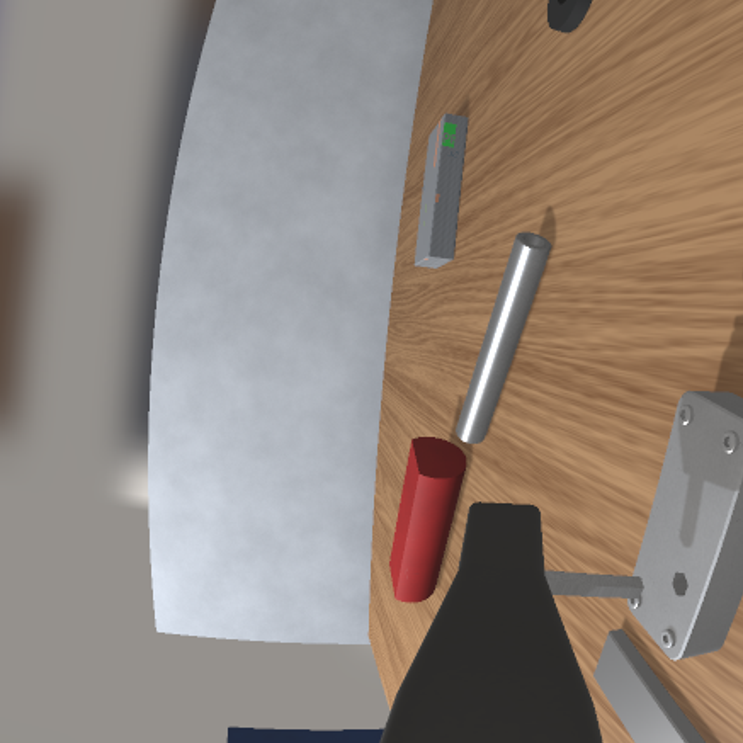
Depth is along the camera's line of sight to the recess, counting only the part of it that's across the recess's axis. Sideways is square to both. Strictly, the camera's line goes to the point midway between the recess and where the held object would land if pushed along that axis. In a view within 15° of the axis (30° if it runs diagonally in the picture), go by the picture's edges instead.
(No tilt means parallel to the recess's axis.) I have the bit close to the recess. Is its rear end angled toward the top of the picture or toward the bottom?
Top
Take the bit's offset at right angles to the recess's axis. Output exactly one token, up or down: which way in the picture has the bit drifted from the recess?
up
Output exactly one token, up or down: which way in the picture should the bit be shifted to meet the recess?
down
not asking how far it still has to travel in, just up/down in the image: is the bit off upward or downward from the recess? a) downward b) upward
b
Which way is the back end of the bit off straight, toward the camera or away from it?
Toward the camera, by 7°.
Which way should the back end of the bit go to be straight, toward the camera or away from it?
Away from the camera, by 7°.
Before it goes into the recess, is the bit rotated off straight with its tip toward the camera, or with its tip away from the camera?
It's rotated with its tip away from the camera.
